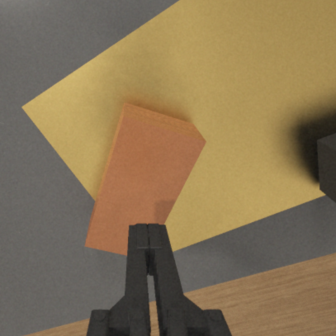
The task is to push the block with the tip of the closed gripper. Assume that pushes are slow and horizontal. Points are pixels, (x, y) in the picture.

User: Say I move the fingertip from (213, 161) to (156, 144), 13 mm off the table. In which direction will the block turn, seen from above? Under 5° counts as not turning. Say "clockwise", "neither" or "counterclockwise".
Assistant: counterclockwise

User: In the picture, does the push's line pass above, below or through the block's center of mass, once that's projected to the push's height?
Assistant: Above it

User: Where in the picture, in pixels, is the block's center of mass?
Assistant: (136, 188)

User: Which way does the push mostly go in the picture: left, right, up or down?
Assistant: left
